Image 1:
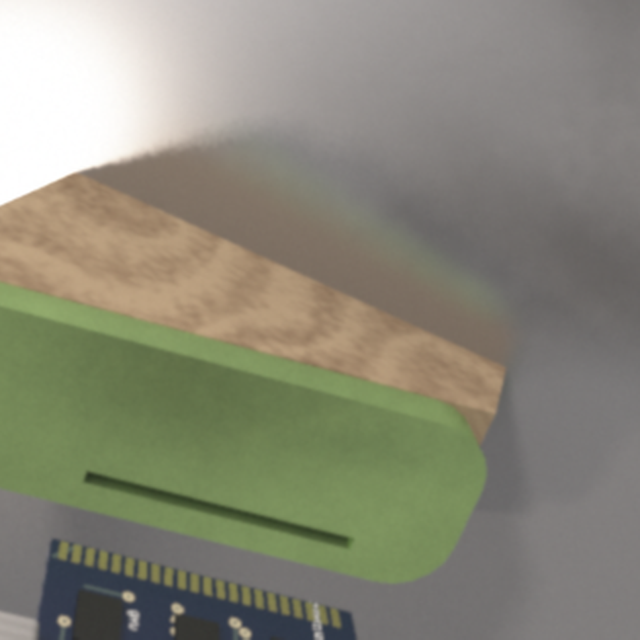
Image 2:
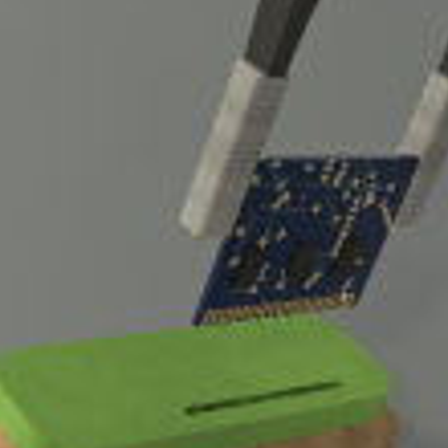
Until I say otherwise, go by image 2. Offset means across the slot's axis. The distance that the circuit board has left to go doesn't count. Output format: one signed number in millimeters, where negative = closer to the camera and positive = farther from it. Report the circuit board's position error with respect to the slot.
-2.0
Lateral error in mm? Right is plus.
-5.0 mm
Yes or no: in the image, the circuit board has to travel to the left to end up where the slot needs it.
No
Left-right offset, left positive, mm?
5.0 mm
